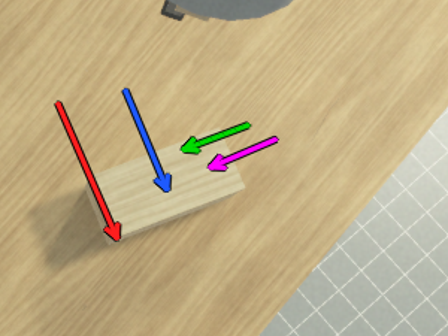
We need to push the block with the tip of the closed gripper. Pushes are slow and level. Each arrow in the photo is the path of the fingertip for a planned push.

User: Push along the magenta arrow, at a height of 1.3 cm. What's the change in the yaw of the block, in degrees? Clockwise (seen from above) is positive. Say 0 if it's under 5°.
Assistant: 0
